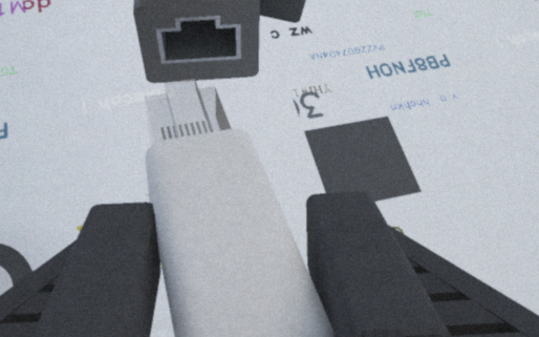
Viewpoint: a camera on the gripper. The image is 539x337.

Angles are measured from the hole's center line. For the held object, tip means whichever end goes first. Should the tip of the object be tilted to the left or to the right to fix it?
The tip should be tilted to the right.
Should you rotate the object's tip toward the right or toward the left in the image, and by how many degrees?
Toward the right, 10°
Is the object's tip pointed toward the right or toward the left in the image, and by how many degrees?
Toward the left, 10°
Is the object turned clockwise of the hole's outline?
Yes.
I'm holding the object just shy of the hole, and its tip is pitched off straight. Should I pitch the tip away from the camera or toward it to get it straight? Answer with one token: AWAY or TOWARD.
TOWARD
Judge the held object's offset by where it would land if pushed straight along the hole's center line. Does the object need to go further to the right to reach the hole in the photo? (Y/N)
Y
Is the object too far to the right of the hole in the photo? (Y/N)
N
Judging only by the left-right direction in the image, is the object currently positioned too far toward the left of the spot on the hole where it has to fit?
Yes
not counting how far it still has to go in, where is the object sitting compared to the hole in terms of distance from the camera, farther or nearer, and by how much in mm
farther, 5.6 mm
